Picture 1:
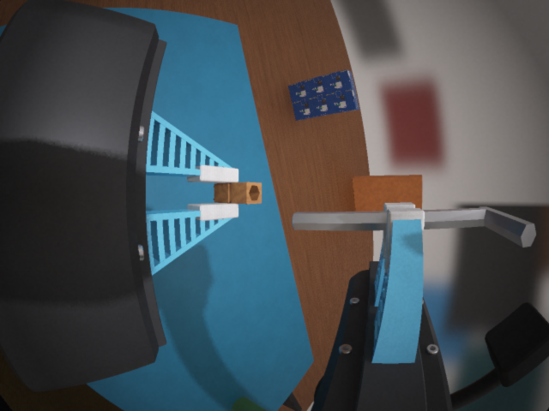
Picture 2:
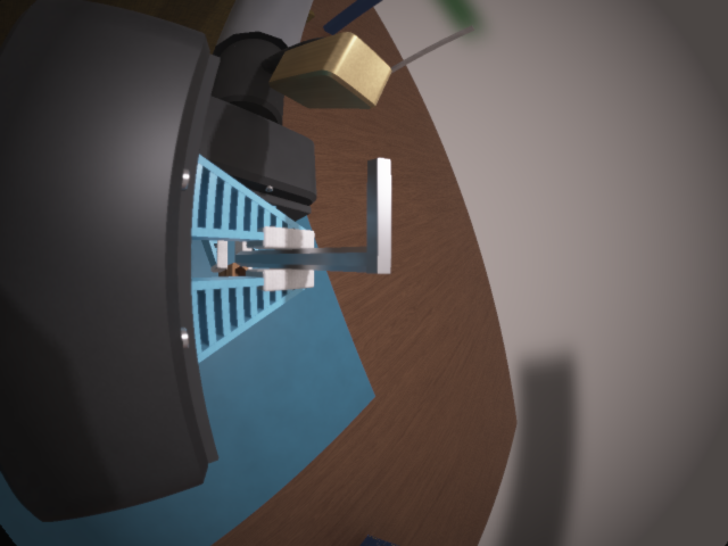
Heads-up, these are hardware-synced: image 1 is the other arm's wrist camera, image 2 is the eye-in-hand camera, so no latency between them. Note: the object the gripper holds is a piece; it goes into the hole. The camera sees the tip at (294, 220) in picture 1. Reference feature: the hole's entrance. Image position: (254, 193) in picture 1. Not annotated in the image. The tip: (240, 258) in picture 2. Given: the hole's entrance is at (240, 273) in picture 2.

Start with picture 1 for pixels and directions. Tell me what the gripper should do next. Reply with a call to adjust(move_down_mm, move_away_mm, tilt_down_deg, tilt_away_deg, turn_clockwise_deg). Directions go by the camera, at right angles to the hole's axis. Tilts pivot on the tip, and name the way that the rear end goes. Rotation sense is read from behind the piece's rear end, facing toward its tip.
adjust(-10.8, 2.1, 3, -10, 6)
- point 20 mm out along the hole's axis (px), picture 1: (293, 193)
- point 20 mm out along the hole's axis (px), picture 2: (258, 267)
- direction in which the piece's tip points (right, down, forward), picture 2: [-0.81, -0.01, 0.59]
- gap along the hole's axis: 22.1 mm
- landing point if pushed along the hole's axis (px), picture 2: (223, 266)
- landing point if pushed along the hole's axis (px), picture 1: (250, 217)
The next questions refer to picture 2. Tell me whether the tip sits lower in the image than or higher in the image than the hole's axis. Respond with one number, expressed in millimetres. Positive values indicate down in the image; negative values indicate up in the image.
-6.6
